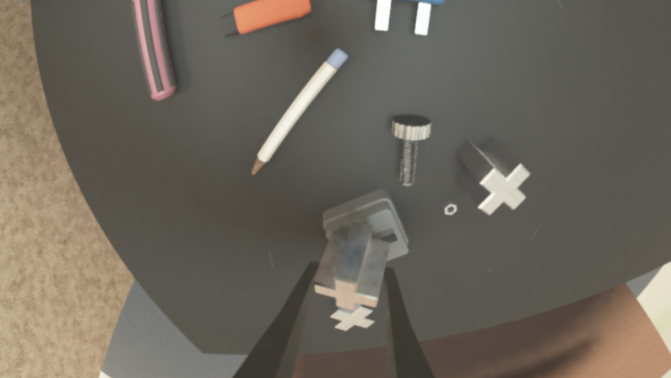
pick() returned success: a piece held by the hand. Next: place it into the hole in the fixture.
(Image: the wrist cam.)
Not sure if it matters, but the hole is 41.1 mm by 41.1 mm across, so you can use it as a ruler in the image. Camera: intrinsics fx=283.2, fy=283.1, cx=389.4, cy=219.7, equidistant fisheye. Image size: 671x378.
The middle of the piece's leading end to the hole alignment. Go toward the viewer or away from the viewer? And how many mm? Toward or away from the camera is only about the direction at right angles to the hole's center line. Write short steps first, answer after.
Leading end at (361, 240), hole at (369, 243)
Gap along the axis ≈ 8.2 mm
Pushed straight in, it lands at (360, 232)
Its miss has a component of 12.4 px toward the viewer
Scale that way ≈ 1.01 px/mm
Offset = 12.4 / 1.01 = 12.3 mm
Answer: Away, 12.3 mm

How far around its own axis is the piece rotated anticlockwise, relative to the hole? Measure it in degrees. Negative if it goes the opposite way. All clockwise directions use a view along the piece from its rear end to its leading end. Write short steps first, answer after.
Across its leading end, its midline runs from (335, 234) to (387, 246)
Matched to the hole, that would run from (338, 242) to (386, 238)
So it's rolled about 27° clockwise
Answer: -27

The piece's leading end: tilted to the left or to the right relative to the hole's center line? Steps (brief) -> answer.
Leading end at (361, 240)
30 mm back along its center line: (350, 277)
If it were straight, that would be at (366, 273)
The difference has a component of 16.6 px to the left
At about 1.61 px/mm, that's 16.6 / 1.61 = 10.3 mm
Its rear end leans asin(10.3 / 30) = 20° that way, so its leading end points to the right
Answer: Right

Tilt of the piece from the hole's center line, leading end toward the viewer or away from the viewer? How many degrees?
Toward, 7°

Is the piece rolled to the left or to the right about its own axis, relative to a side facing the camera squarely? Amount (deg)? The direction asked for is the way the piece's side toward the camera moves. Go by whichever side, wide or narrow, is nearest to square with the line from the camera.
Left, 7°
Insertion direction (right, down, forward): [-0.17, -0.63, 0.76]
